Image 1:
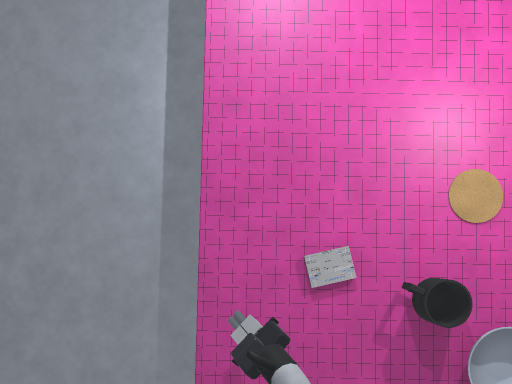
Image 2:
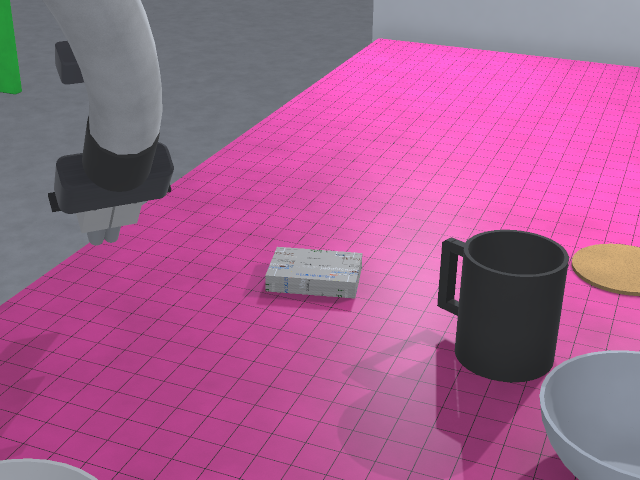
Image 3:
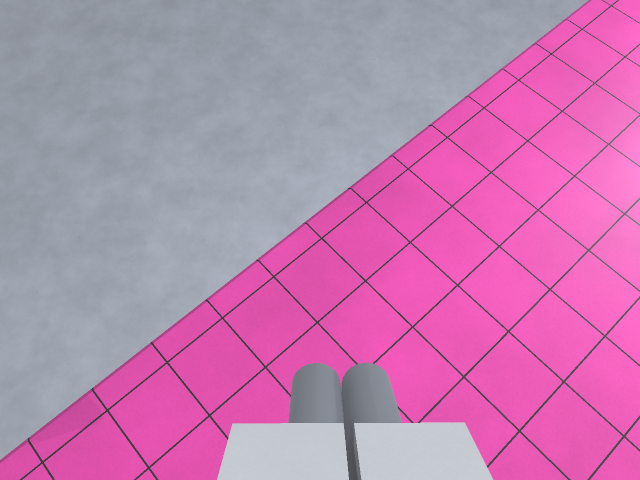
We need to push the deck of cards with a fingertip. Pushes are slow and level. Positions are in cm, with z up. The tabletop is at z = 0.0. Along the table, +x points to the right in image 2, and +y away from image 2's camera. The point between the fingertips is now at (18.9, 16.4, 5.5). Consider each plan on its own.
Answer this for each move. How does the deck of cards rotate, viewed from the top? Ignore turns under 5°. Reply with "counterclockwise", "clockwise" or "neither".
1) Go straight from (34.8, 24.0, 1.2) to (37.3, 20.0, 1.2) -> counterclockwise
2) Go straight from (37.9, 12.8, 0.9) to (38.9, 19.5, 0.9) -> counterclockwise
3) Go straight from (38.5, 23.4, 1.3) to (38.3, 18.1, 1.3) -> neither
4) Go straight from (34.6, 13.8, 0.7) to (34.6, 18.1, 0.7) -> clockwise
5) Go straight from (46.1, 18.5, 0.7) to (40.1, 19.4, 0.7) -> counterclockwise
